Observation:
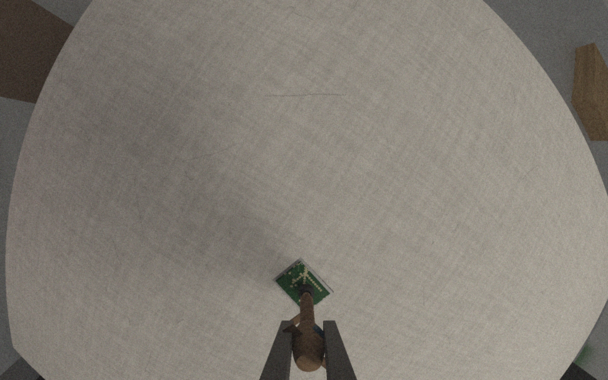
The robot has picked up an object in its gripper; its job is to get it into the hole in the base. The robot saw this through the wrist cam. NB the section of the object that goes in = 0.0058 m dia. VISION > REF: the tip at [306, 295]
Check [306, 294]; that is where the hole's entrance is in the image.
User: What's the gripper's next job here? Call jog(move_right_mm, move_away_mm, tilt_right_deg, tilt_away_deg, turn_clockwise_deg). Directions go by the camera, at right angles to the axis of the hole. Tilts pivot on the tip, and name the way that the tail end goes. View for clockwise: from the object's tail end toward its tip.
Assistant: jog(0.0, 0.0, -1, -3, 0)
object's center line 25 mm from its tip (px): [307, 313]
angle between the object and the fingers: 3 degrees
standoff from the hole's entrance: 2.0 mm
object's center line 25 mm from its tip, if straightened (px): [306, 311]
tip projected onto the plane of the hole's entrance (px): [306, 294]
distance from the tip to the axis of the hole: 0.0 mm
